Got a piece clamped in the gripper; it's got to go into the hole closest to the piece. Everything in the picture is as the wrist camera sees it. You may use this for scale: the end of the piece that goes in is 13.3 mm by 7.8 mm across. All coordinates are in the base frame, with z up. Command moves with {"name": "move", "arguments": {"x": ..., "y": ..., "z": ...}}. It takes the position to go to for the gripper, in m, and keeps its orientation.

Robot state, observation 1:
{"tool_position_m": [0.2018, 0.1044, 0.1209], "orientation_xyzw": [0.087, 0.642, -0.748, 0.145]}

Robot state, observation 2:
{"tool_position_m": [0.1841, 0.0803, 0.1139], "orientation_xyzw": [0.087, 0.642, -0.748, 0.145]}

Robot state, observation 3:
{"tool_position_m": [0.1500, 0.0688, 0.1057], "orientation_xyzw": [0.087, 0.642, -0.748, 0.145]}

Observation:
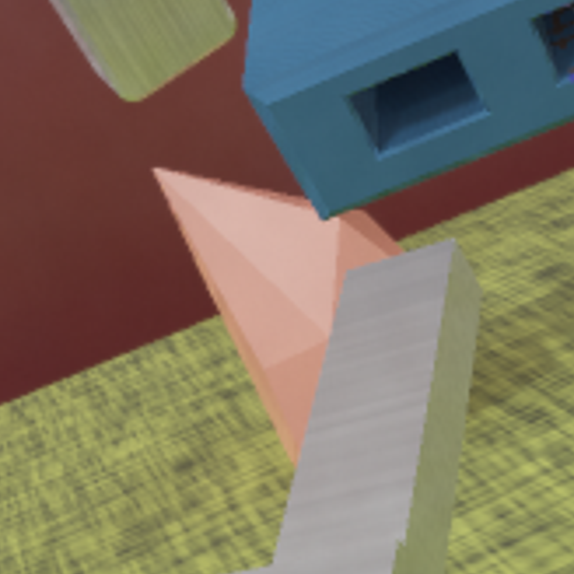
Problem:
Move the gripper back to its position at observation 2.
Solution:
{"name": "move", "arguments": {"x": 0.1841, "y": 0.0803, "z": 0.1139}}
